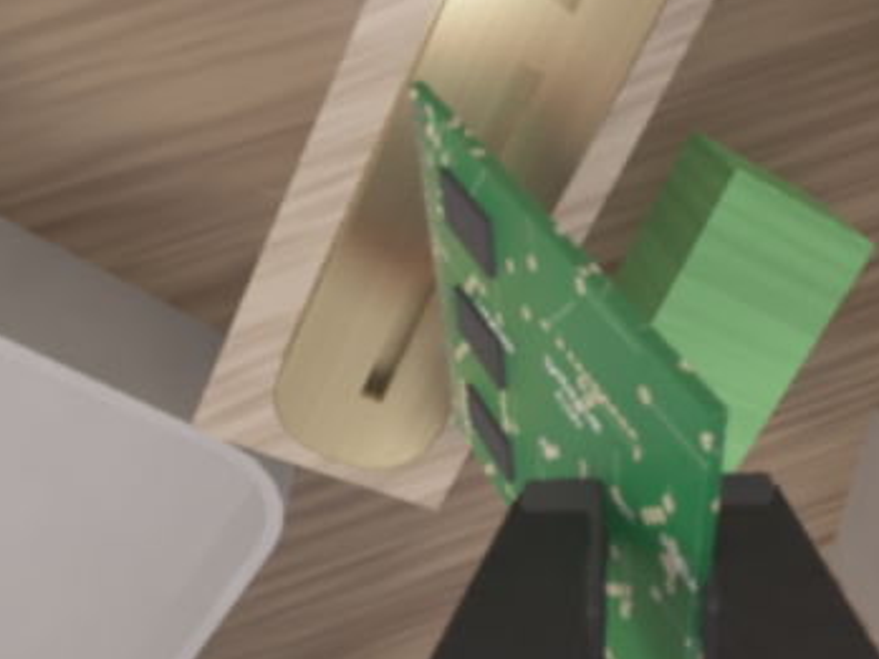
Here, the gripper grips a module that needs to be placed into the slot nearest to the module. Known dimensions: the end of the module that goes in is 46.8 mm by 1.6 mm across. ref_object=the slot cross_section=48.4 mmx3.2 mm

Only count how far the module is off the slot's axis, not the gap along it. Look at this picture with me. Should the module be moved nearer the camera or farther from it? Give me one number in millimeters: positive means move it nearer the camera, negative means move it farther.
+1.6 mm
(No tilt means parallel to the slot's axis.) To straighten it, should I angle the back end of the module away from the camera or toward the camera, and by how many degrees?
Toward the camera, 10.8 degrees
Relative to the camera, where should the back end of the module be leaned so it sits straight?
Toward the camera
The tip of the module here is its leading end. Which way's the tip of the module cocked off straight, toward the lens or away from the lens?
Toward
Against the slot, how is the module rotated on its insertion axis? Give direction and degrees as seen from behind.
Anticlockwise 32.5°
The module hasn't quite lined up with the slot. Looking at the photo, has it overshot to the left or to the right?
It has overshot to the left.
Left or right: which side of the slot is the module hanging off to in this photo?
left
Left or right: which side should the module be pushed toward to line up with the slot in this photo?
right
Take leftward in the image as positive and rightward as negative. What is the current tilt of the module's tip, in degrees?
17.4°
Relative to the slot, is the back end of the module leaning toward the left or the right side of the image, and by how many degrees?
Toward the right side, 17.4 degrees
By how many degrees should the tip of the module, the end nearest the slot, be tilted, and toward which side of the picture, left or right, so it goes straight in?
17.4° to the right
